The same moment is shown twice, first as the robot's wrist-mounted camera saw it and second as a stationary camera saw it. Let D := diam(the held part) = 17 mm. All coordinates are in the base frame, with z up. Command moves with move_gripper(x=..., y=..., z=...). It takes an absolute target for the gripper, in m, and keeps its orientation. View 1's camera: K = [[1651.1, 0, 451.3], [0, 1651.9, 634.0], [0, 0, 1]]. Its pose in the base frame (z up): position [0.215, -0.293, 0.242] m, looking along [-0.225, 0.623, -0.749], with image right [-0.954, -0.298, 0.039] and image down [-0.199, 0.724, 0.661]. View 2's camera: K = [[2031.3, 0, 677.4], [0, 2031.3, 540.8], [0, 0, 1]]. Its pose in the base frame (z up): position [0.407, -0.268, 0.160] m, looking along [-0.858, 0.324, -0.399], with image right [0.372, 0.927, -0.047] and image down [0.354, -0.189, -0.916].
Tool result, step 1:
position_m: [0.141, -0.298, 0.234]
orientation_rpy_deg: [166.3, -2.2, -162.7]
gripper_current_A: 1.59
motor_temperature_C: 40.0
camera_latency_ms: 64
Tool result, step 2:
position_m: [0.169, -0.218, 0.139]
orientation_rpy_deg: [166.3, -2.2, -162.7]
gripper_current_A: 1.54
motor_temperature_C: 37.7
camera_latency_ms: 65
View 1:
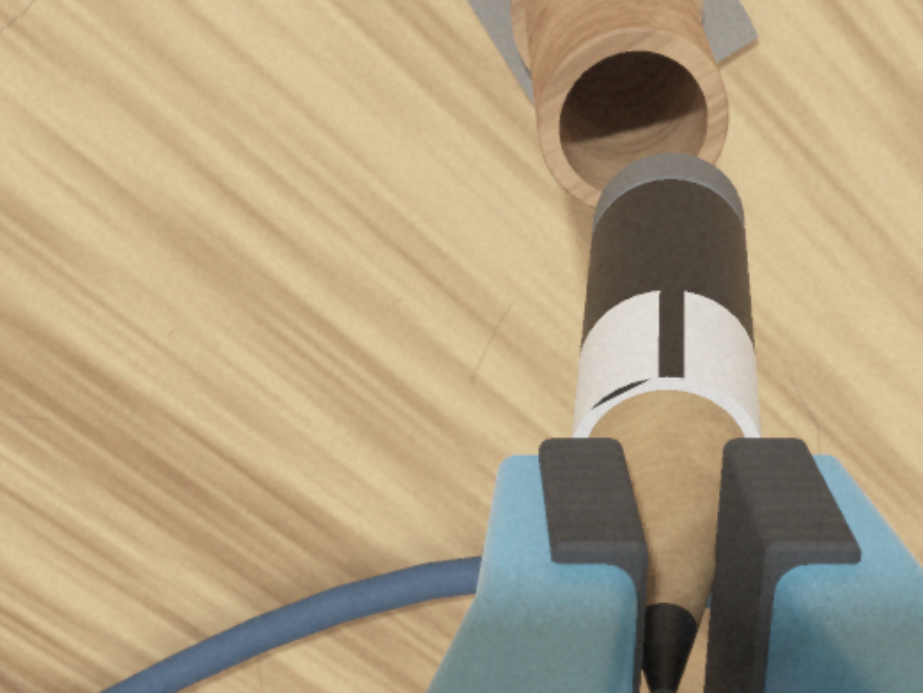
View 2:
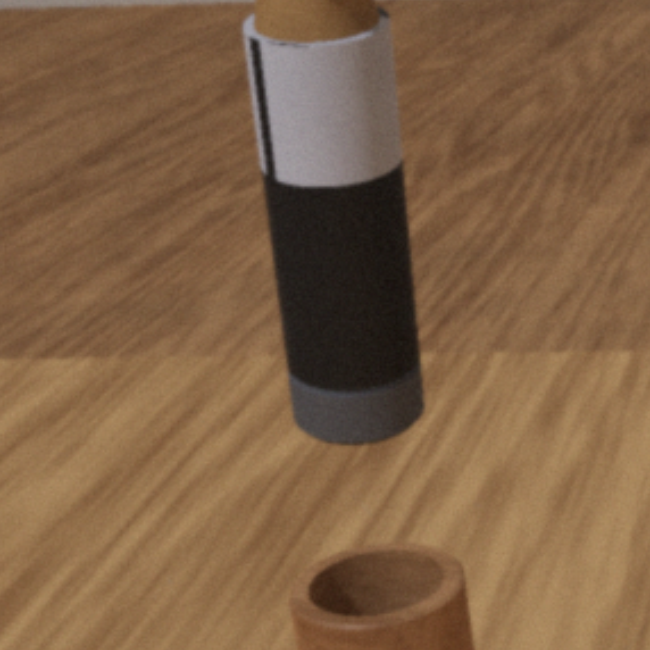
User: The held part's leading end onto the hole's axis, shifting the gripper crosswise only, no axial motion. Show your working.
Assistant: Now at [0.169, -0.218, 0.139]
Move by [0.003, -0.002, 0.000]
x: 0.169 + 0.003 = 0.172
y: -0.218 - 0.002 = -0.220
z: 0.139 + 0.000 = 0.139
Final answer: move_gripper(x=0.172, y=-0.220, z=0.139)
